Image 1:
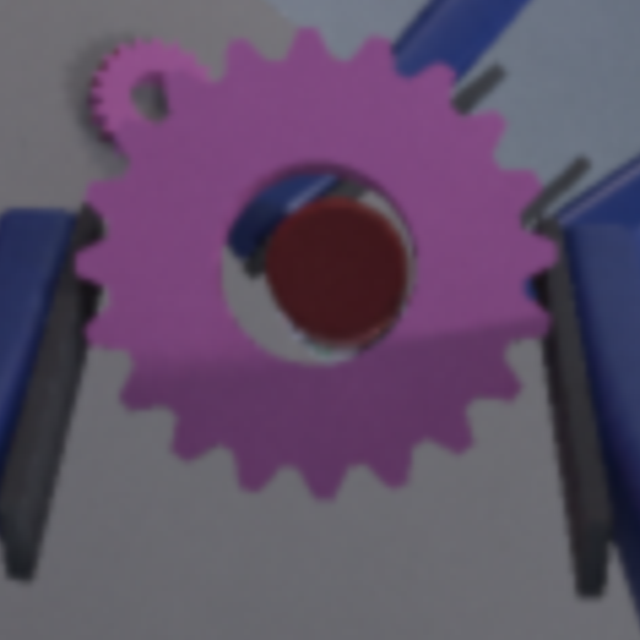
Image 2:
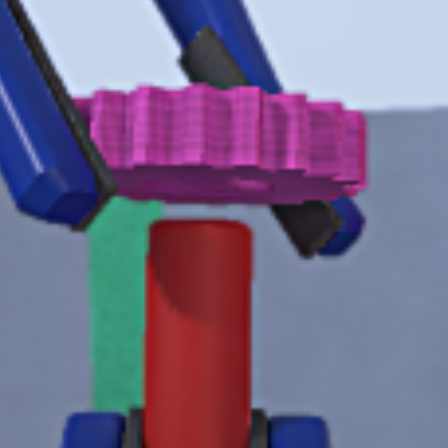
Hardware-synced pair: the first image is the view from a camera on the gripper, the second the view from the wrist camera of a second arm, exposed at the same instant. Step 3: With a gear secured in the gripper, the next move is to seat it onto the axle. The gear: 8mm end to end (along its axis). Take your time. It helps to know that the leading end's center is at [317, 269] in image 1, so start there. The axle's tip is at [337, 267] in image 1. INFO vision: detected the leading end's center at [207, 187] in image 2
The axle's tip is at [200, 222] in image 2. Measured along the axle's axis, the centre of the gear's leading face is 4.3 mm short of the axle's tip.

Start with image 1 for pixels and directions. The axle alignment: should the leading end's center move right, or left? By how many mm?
2 mm right

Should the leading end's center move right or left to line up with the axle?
Right

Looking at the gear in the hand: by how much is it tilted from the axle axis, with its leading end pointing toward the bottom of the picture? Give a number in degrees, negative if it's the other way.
0

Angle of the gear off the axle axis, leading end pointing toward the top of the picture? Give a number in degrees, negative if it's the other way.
0
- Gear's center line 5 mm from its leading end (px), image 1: [316, 264]
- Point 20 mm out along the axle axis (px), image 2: [204, 54]
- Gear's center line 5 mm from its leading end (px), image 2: [208, 145]
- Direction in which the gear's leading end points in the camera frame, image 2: [-0.01, 0.96, -0.28]
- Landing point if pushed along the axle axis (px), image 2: [206, 223]
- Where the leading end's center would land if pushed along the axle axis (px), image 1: [319, 272]

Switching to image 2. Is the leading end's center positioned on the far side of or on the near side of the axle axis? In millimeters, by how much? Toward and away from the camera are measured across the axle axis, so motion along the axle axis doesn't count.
1 mm to the far side

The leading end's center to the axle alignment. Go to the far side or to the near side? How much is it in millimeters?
1 mm to the near side
